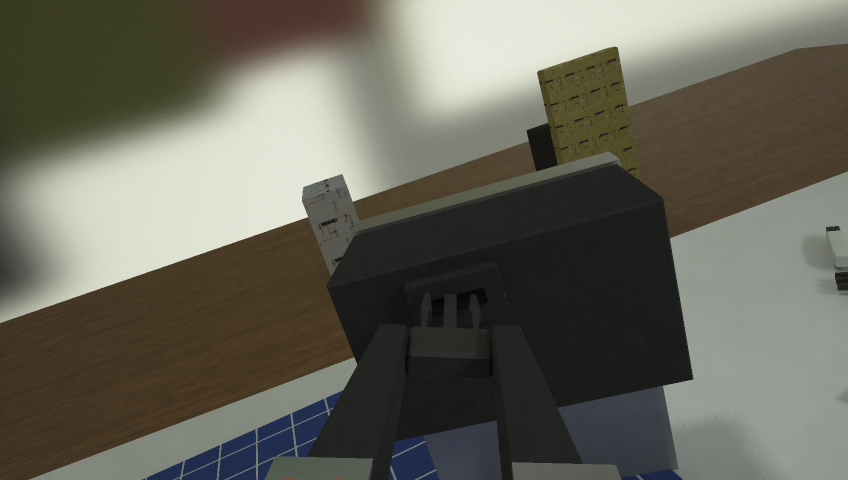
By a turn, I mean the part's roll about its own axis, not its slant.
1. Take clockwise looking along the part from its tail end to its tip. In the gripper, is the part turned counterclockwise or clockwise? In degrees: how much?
Clockwise, 2°
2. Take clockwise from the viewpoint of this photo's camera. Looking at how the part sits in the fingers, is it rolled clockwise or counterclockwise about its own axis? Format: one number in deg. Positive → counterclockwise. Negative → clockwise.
-2
